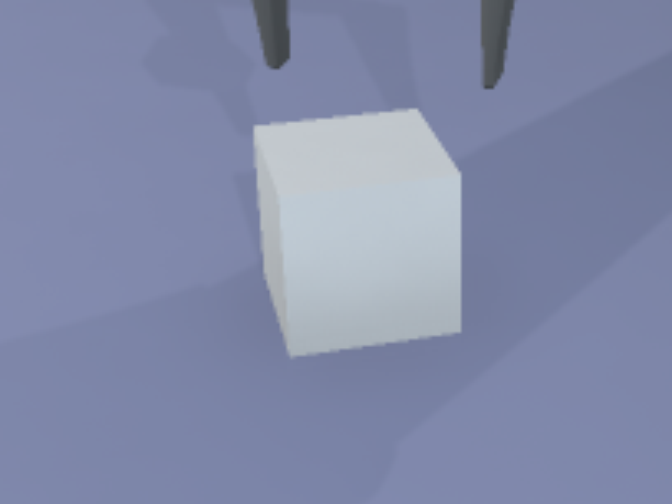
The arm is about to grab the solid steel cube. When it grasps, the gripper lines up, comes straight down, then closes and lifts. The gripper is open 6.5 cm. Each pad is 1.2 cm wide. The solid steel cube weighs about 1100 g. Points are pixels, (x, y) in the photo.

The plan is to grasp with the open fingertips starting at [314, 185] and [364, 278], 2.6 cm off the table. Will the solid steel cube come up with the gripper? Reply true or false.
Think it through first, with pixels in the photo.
Way in: clear.
The fingers overlap it by 2.5 cm from their tips.
Width at the pads: 5.1 cm
Once gripped, the pads press on it head-on.
Weight: about 1100 g
Center of mass: [355, 228], 0.6 cm horizontally from the middle of where it's gripped
The pads can hold that.
Answer: true
